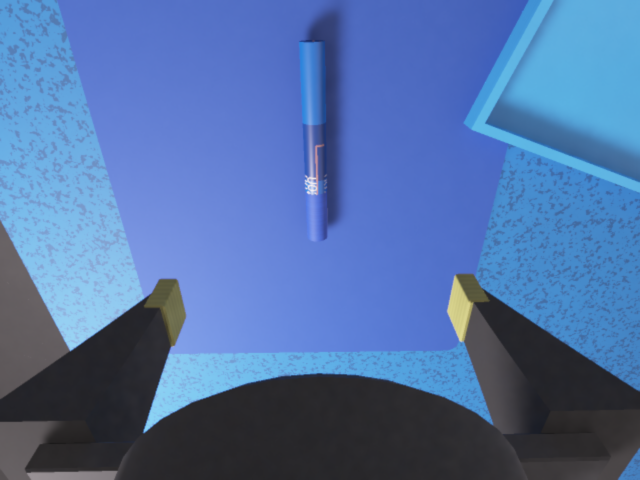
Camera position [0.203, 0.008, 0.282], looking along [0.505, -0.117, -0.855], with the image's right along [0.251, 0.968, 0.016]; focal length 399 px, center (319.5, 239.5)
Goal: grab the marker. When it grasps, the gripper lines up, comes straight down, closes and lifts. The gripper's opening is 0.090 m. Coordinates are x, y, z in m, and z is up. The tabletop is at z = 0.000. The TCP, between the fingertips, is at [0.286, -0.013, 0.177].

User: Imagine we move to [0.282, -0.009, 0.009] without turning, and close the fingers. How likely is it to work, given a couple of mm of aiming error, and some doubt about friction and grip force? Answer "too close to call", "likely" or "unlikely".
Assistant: too close to call

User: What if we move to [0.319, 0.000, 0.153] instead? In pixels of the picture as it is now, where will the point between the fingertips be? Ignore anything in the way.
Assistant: [365, 311]

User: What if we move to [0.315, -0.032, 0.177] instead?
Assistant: [287, 365]
